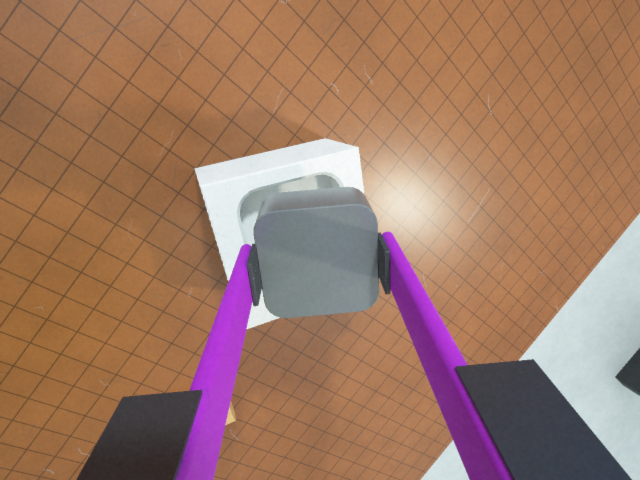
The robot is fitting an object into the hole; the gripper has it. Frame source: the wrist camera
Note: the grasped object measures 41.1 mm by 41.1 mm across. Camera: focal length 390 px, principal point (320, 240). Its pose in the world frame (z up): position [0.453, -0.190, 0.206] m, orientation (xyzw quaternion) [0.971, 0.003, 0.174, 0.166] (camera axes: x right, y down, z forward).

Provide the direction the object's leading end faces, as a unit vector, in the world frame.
[0.29, 0.07, -0.95]
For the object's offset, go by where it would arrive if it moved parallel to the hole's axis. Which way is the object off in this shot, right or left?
It's off to the right.
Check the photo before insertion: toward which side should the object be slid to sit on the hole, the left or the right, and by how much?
The left, 2.5 mm
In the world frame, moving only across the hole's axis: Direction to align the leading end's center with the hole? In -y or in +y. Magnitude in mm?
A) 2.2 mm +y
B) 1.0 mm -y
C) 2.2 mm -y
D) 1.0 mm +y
C
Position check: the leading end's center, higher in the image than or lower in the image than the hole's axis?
higher
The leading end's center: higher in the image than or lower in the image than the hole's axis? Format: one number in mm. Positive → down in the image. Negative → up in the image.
-2.1
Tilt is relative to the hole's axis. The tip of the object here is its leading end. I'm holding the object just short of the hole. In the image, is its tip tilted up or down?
Up
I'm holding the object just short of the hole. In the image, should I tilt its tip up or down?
Down
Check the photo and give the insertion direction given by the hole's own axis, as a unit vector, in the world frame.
[0.00, 0.00, -1.00]
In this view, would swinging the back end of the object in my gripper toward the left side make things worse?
Yes
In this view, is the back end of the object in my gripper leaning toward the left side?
Yes
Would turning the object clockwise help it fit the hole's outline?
No.
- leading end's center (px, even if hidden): (316, 239)
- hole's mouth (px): (299, 233)
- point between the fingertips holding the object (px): (318, 257)
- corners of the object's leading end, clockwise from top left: (258, 195), (365, 185), (369, 280), (272, 288)
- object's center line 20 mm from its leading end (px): (318, 262)
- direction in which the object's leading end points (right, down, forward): [-0.04, -0.39, 0.92]
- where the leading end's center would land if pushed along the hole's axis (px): (304, 228)
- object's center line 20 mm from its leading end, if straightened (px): (335, 258)
